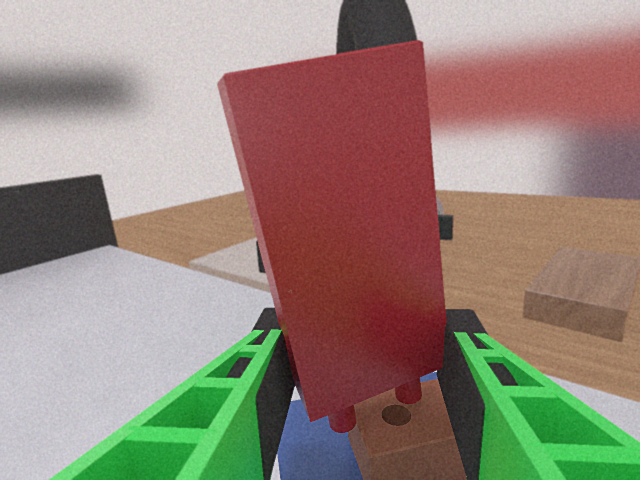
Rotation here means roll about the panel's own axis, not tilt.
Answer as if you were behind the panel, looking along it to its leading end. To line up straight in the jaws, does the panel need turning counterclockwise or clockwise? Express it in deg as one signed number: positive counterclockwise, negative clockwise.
-24
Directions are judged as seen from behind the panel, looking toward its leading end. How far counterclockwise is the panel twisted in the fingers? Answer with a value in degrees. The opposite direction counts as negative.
24
